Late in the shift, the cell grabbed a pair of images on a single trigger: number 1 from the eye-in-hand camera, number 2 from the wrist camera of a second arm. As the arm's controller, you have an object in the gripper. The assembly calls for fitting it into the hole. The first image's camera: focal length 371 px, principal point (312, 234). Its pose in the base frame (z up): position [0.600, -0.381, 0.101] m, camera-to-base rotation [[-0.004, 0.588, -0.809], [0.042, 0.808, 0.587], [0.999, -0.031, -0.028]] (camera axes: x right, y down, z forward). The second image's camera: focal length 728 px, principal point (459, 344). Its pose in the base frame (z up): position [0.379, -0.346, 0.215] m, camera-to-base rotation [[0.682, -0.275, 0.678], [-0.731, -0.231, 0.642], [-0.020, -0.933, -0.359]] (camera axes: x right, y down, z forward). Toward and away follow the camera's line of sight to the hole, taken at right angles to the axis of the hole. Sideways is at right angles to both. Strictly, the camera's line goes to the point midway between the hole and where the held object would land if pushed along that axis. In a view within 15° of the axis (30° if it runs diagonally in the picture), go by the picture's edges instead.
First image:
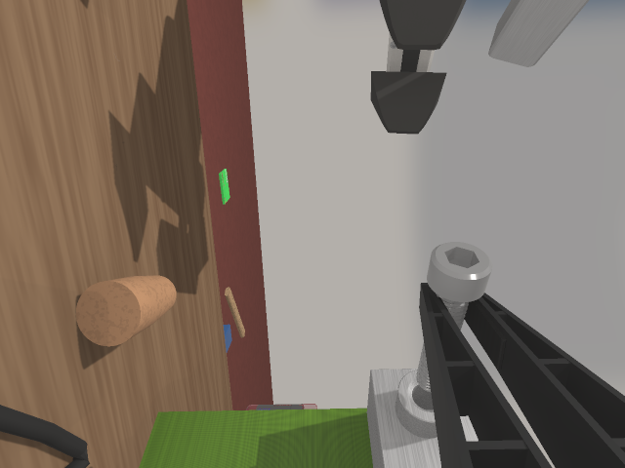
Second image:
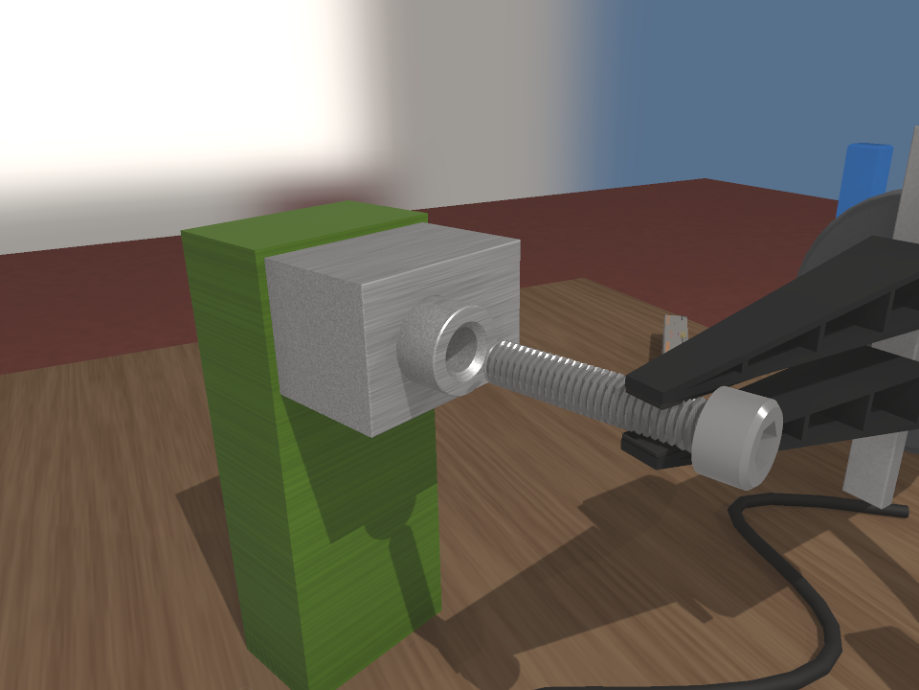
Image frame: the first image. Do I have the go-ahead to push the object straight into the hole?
Yes. It's lined up and straight, so slide it straight in.
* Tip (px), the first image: (430, 380)
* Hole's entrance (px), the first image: (426, 394)
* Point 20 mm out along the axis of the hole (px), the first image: (433, 367)
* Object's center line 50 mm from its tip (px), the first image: (451, 297)
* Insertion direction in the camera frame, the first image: [0.04, 0.81, 0.59]
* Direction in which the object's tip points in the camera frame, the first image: [0.04, 0.81, 0.59]
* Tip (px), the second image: (497, 361)
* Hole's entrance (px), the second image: (467, 351)
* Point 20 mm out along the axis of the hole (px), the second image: (527, 371)
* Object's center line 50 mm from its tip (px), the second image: (680, 419)
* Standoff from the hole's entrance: 10 mm
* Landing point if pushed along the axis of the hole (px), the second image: (467, 351)
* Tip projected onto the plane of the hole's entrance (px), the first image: (426, 394)

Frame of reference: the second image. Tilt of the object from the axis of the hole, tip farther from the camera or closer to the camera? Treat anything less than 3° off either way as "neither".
neither
